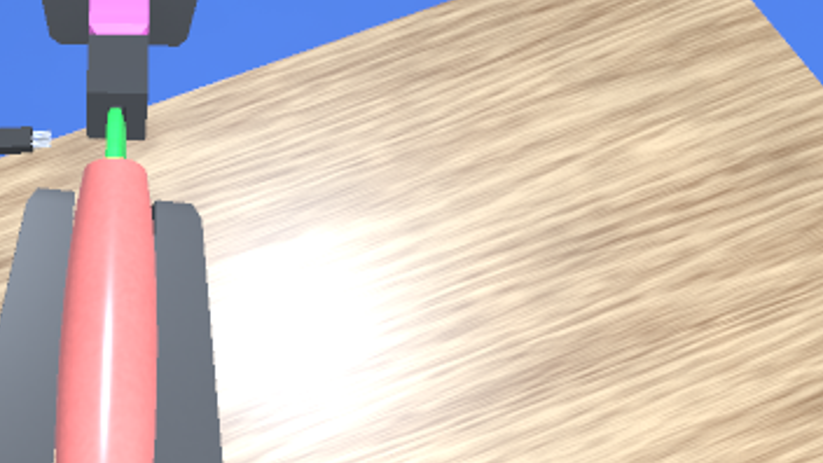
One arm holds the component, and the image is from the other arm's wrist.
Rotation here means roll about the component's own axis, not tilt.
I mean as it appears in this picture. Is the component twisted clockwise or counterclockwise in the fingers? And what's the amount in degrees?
19° counterclockwise
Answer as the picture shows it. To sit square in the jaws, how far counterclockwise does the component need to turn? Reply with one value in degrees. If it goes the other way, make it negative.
-19
